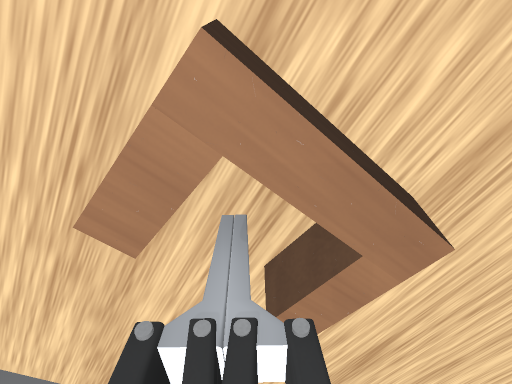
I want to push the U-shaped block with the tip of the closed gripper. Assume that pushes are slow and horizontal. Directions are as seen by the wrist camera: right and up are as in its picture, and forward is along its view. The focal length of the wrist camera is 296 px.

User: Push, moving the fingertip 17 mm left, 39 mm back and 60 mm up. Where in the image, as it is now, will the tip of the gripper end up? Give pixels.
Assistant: [167, 44]

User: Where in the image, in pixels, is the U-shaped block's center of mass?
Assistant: [281, 197]

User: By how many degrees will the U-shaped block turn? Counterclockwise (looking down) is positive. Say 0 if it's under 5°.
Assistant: -27

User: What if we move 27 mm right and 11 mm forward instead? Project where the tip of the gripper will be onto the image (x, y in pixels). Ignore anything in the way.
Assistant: [296, 229]
